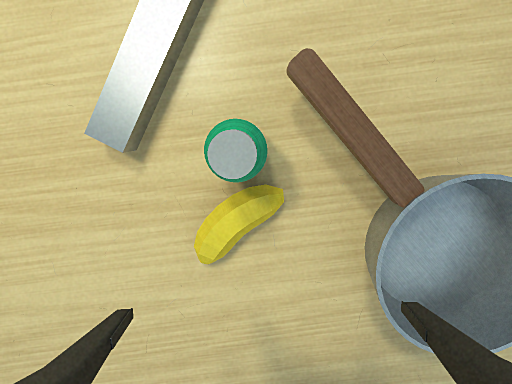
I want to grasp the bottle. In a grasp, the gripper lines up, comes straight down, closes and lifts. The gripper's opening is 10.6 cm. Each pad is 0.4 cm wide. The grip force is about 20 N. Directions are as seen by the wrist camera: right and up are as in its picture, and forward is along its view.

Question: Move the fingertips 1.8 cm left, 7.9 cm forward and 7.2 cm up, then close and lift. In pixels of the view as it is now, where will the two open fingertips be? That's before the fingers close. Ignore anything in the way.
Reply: (151, 154) and (318, 149)

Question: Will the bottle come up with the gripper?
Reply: Yes.

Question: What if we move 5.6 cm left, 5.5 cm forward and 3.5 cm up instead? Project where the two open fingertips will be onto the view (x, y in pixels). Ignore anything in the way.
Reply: (70, 215) and (258, 210)

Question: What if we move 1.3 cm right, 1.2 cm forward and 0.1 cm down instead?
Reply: (174, 304) and (420, 298)
